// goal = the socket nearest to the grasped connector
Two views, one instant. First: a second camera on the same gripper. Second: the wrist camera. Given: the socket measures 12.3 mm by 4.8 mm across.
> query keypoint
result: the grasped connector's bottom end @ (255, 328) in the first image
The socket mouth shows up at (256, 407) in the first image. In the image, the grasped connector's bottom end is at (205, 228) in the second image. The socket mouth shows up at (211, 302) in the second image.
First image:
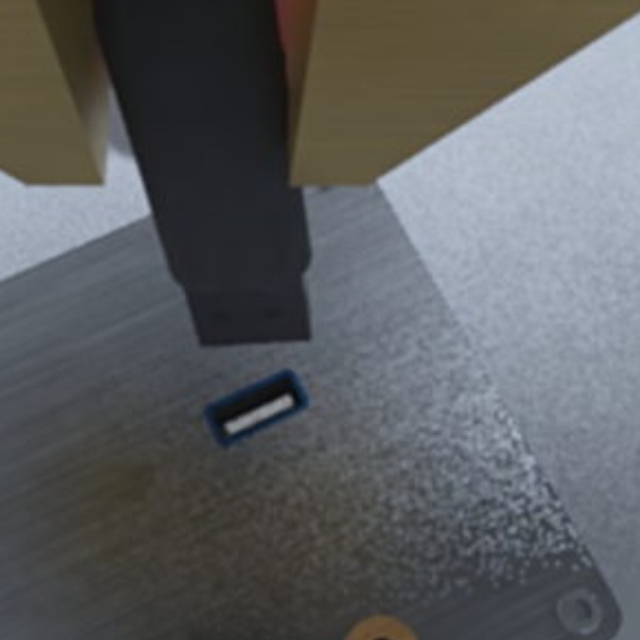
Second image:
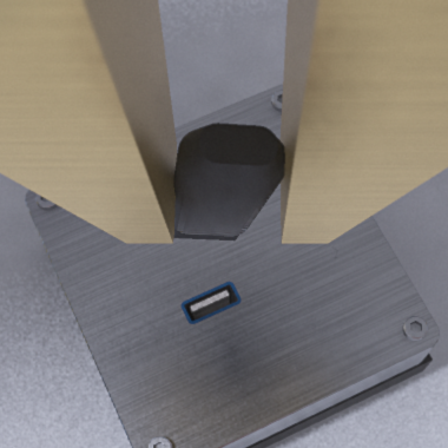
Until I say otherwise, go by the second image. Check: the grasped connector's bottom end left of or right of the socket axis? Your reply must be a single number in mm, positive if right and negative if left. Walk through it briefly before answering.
Lower end at (205, 228), socket at (211, 302)
Gap along the axis ≈ 37.2 mm
Pushed straight in, it lands at (214, 297)
Its miss has a component of 3.7 px right
Scale that way ≈ 4.19 px/mm
Offset = 3.7 / 4.19 = 0.9 mm
=> +0.9
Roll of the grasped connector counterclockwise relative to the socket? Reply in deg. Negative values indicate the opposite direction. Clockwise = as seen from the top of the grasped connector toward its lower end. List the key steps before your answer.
Across its lower end, its midline runs from (173, 226) to (236, 229)
Matched to the socket, that would run from (176, 240) to (233, 215)
So it's rolled about 26° clockwise
=> -26
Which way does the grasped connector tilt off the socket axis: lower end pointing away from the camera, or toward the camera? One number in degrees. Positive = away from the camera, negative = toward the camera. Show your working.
Lower end at (205, 228)
50 mm back along its center line: (236, 150)
If it were straight, that would be at (181, 49)
The difference has a component of 95.3 px toward the camera
At about 6.85 px/mm, that's 95.3 / 6.85 = 13.9 mm
Its top leans asin(13.9 / 50) = 16° that way, so its lower end points away from the camera
=> +16
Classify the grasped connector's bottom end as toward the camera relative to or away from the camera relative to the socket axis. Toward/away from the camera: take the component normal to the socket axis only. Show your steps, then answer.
The second image: lower end at (205, 228), socket at (211, 302)
The first image: lower end at (255, 328), socket at (256, 407)
Let g be the gap along the axis, d the offset away from the second image's camera, and s the offset to the right in the second image
s ≈ 0.9 mm
In the second image it looks 14.3 mm out along the axis: 0.36 g + 0.93 d - 0.01 s = 14.3
In the first image it looks 8.4 mm out along the axis: 0.26 g - 0.94 d - 0.2 s = 8.4
Solving: g = 36.9 mm, d = 1.1 mm
=> away
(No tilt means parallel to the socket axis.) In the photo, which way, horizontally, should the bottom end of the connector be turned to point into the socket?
Right
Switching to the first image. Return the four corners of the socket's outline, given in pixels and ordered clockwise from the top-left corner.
(208, 411), (289, 373), (305, 403), (223, 442)
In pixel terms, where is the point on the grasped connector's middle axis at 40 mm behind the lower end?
(193, 53)
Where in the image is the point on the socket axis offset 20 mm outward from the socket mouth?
(259, 364)
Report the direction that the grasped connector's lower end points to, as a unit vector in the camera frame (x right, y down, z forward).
[0.14, 0.54, 0.83]
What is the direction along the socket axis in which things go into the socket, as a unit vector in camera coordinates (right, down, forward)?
[0.00, 0.30, 0.95]
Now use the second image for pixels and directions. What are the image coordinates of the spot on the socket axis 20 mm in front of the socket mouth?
(206, 269)
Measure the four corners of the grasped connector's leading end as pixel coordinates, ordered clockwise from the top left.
(173, 214), (236, 217), (236, 241), (173, 238)
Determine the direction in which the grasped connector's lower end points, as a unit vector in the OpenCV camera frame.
[-0.14, 0.04, 0.99]
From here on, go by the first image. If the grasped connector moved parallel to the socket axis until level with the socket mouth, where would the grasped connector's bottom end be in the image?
(251, 416)
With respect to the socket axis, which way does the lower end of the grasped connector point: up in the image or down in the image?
down
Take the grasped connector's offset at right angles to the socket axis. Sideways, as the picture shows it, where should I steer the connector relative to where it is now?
Further right
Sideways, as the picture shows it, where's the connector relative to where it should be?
Too far left
